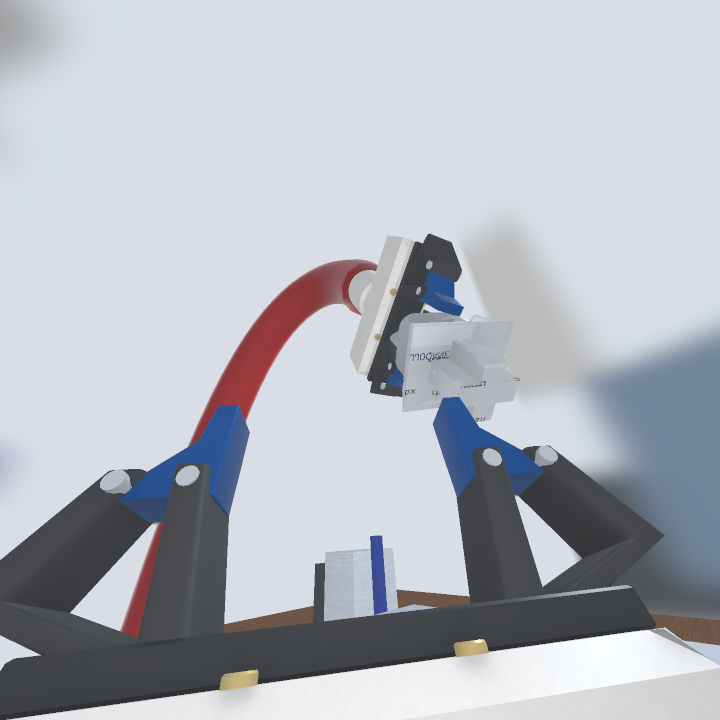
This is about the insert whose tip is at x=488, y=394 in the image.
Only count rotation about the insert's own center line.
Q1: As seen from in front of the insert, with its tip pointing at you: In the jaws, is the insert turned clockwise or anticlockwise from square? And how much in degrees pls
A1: anticlockwise, 16 deg

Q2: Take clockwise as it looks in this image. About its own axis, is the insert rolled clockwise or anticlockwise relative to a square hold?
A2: anticlockwise

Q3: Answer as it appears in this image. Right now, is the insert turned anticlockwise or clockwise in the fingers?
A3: anticlockwise
